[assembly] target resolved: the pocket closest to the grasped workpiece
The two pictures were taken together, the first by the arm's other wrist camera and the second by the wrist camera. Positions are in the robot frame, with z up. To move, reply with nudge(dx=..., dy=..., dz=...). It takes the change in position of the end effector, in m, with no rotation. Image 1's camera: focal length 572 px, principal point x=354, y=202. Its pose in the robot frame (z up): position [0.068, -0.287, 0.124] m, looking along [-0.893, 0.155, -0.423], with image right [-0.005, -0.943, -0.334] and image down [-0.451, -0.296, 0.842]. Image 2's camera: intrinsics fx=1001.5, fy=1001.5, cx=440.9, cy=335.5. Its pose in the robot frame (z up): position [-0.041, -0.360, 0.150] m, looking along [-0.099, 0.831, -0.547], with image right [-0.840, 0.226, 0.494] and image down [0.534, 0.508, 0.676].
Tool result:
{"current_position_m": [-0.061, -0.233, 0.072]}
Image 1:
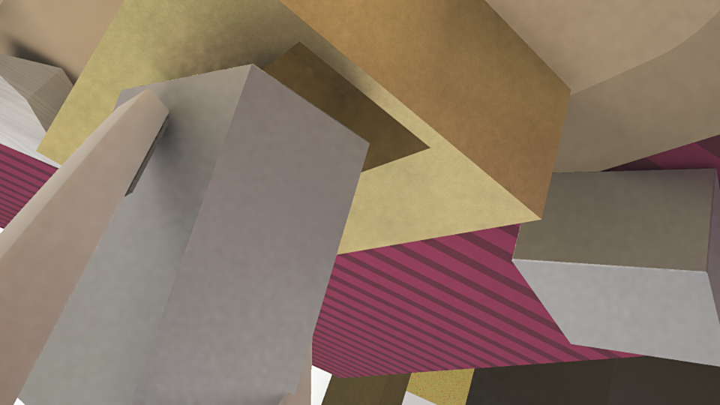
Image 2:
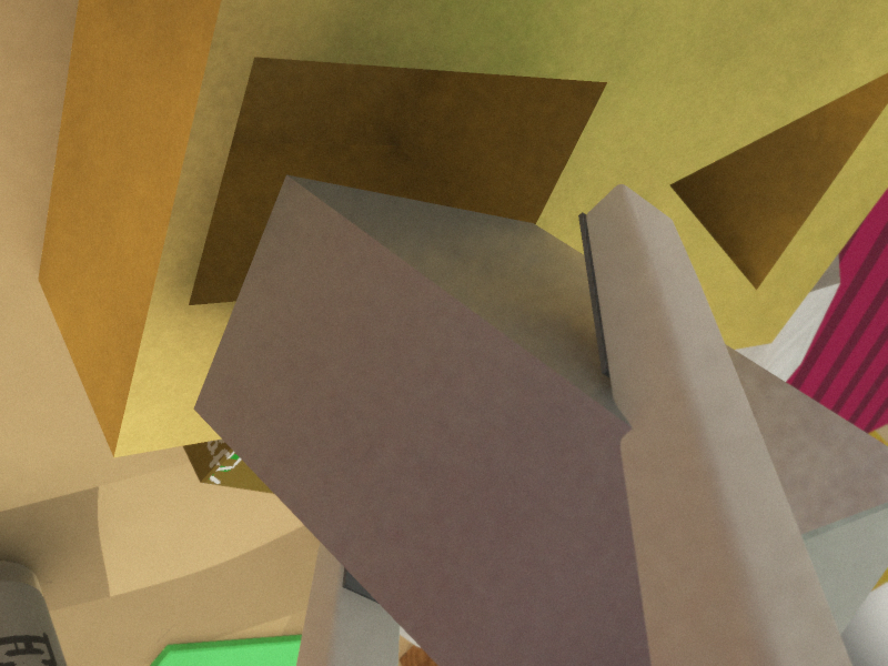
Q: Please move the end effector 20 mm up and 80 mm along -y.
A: nudge(dx=0.000, dy=-0.080, dz=0.020)
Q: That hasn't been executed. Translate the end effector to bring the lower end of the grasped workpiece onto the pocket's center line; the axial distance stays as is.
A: nudge(dx=-0.013, dy=-0.013, dz=0.000)
